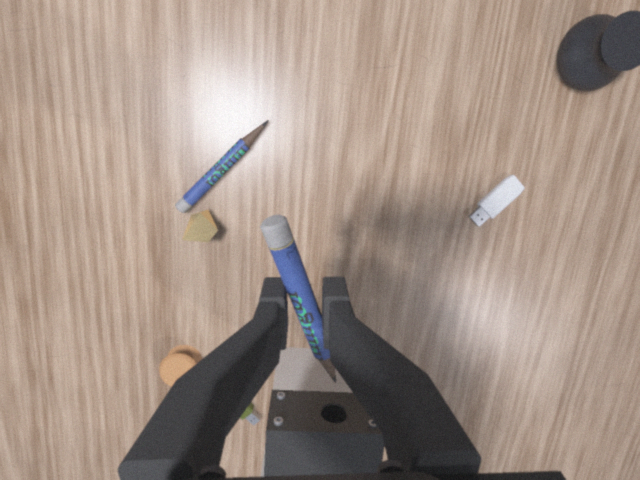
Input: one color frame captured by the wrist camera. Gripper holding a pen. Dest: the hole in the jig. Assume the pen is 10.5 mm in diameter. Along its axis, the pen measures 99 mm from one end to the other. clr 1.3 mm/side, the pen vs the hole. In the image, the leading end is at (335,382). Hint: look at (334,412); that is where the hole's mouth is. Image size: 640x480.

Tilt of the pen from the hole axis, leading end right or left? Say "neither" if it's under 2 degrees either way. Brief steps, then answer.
Leading end at (335,382)
50 mm back along its center line: (309,314)
If it were straight, that would be at (344,292)
The difference has a component of 31.1 px left
At about 2.15 px/mm, that's 31.1 / 2.15 = 14.5 mm
Its back end leans asin(14.5 / 50) = 17° that way, so its leading end points right
Answer: right
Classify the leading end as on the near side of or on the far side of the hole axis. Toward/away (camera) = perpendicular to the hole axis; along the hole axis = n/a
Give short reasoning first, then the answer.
Leading end at (335,382), hole at (334,412)
Gap along the axis ≈ 12.8 mm
Pushed straight in, it lands at (333,403)
Its miss has a component of 9.4 px to the far side
Scale that way ≈ 1.34 px/mm
Offset = 9.4 / 1.34 = 7.0 mm
Answer: far side
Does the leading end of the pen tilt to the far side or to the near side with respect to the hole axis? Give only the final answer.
far side
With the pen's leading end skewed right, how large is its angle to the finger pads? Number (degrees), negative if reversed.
16
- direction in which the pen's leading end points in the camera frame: [0.26, 0.82, 0.52]
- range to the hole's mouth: 19.8 cm
